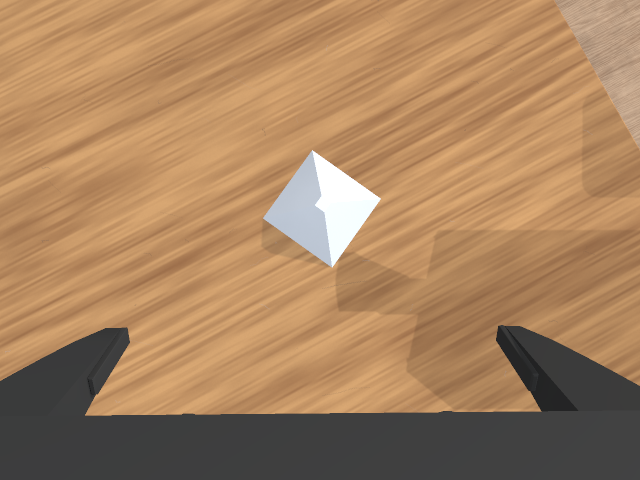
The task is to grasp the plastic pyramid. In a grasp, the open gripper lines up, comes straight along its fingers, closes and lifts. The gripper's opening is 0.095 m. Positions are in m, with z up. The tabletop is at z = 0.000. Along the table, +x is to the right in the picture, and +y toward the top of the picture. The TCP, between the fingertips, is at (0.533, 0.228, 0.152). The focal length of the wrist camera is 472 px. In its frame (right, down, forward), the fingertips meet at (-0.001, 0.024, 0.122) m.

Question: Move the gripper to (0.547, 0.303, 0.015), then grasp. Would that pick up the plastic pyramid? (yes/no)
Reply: no

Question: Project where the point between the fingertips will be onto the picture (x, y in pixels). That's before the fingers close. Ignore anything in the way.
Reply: (338, 162)

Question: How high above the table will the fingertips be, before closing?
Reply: 0.015 m

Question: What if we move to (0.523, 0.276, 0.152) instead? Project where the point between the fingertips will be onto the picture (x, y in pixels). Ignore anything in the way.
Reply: (277, 149)

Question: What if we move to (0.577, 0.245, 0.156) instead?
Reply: (488, 265)

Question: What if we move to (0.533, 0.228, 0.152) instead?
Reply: (315, 333)

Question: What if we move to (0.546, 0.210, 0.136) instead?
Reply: (361, 386)

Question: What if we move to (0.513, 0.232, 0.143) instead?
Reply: (242, 313)

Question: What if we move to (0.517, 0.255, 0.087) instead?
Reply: (274, 240)

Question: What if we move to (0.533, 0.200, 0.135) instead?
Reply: (313, 420)
